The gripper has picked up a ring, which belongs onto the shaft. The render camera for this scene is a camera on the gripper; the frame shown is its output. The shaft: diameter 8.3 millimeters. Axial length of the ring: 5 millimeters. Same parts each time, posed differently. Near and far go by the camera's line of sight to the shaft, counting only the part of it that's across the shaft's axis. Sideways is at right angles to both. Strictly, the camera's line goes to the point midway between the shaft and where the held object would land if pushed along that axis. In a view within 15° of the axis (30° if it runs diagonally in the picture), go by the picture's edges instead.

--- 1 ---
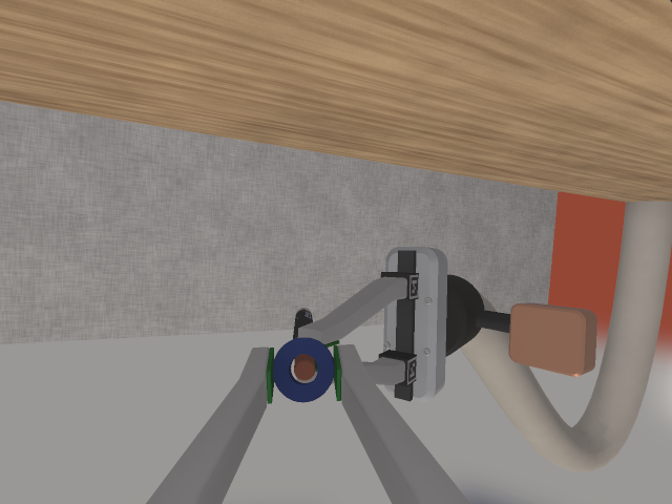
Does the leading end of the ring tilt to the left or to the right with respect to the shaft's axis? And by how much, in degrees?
right, 8 deg
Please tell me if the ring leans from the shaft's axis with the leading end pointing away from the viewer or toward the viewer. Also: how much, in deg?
away, 13 deg

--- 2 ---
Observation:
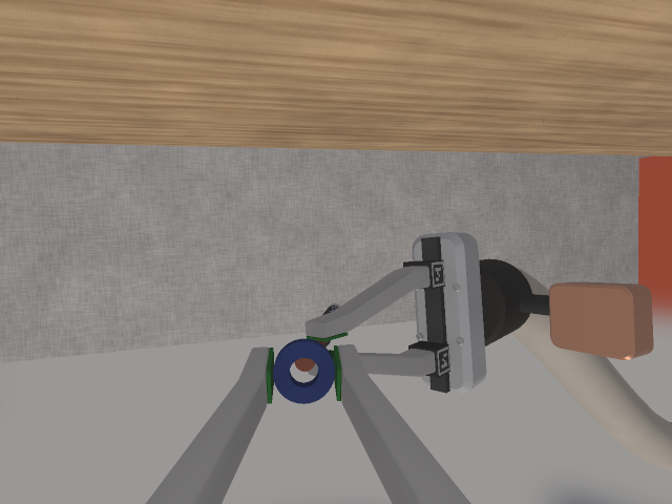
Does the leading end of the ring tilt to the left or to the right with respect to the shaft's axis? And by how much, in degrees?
left, 9 deg
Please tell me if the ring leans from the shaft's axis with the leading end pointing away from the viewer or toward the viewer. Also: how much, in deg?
away, 6 deg

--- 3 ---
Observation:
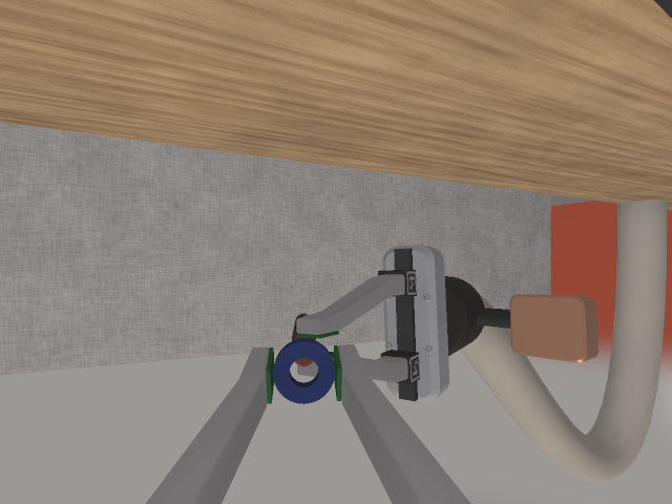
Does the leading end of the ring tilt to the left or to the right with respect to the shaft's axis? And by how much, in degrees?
0 deg
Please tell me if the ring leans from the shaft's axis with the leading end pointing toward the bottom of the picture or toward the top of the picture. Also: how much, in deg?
up, 4 deg

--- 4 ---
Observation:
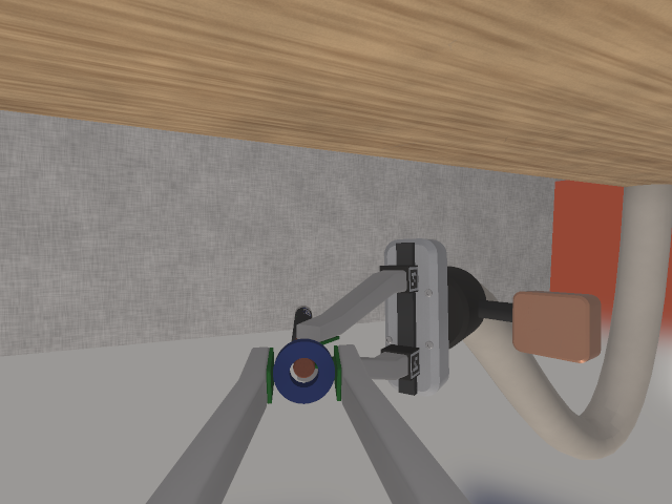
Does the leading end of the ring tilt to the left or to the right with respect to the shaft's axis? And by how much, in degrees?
0 deg
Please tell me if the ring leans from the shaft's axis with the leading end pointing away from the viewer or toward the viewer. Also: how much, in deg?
0 deg

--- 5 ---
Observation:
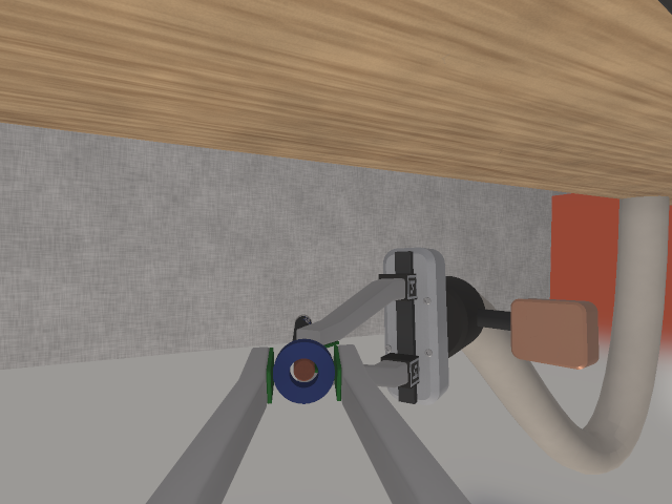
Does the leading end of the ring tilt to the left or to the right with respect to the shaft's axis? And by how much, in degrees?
right, 2 deg
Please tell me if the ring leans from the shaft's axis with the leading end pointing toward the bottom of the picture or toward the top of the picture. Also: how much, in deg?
up, 4 deg

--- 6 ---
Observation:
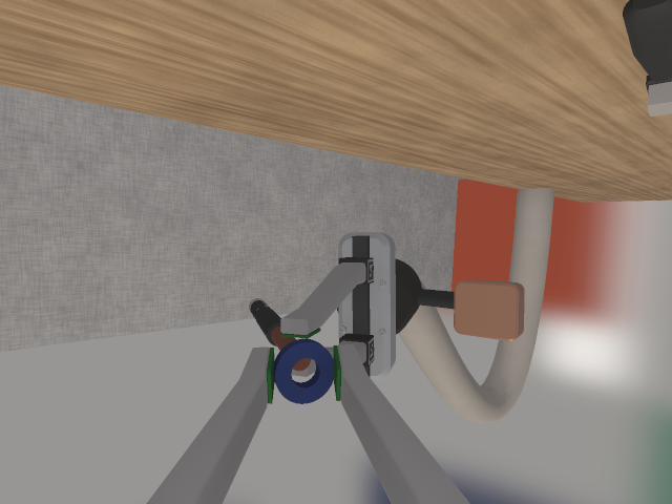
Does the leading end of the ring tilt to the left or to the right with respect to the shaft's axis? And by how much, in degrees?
0 deg
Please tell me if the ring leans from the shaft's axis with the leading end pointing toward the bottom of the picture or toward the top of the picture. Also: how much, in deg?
0 deg

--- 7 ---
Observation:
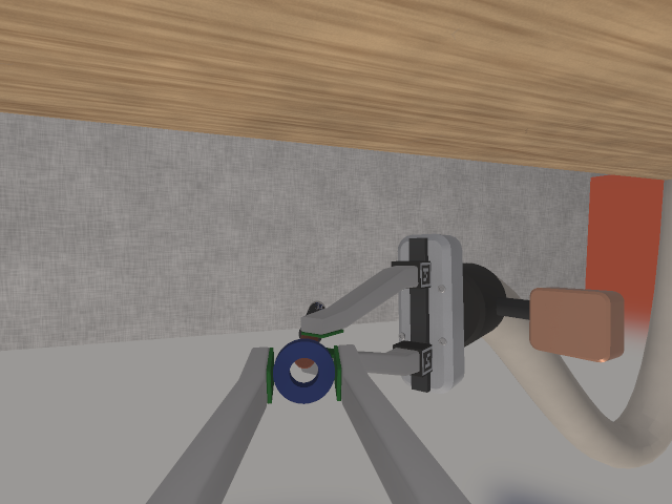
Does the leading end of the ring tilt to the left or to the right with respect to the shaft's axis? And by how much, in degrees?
left, 4 deg
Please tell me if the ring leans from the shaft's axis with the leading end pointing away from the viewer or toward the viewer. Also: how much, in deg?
away, 1 deg

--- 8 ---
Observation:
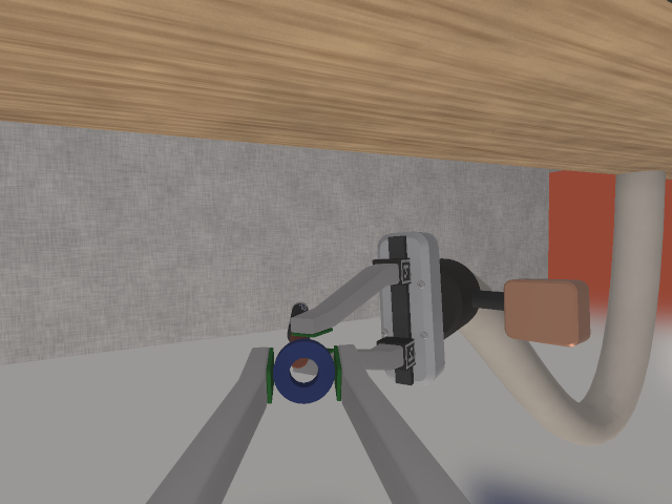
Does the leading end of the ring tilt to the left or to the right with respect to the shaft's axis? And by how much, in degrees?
0 deg
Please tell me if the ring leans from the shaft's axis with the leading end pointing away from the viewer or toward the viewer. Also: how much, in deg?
0 deg
